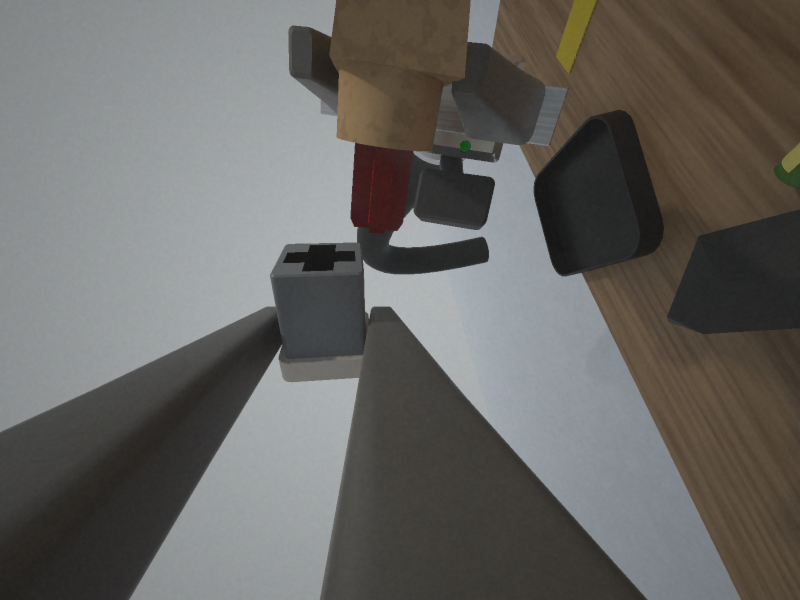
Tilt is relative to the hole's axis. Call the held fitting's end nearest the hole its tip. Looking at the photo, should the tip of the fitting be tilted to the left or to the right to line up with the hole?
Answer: To the right.
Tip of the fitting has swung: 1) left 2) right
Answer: 1
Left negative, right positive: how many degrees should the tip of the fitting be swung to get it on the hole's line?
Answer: 6°
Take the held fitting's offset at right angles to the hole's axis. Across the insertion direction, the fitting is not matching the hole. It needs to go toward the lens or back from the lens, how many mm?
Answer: Toward the lens, 15 mm.
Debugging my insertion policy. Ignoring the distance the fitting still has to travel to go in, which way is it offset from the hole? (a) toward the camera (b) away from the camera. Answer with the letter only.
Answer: b
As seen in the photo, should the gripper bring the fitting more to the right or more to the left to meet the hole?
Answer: It should bring it more to the left.
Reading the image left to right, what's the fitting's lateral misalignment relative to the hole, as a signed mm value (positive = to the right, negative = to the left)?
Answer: +14 mm
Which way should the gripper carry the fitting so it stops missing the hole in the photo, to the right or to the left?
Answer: It should carry it to the left.
